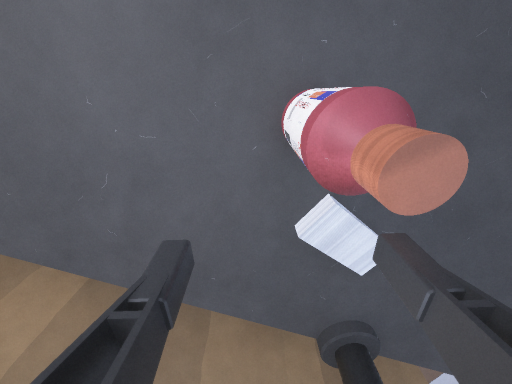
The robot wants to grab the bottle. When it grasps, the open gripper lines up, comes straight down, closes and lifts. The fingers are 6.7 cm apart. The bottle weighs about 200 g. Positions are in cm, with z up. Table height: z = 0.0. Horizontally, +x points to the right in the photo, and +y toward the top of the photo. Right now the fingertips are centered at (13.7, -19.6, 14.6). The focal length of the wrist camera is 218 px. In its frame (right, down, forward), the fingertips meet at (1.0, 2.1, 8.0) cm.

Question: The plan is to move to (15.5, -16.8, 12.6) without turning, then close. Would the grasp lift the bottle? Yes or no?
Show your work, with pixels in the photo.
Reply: Open fingertips: (241, 162) and (407, 157)
Their height above the table: 12.6 cm
Way in: a finger hits the bottle at (454, 159).
Answer: No

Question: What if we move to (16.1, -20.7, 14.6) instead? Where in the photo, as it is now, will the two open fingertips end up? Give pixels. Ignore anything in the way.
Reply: (256, 273) and (427, 268)

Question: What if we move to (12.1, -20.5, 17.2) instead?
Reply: (114, 341) and (358, 333)
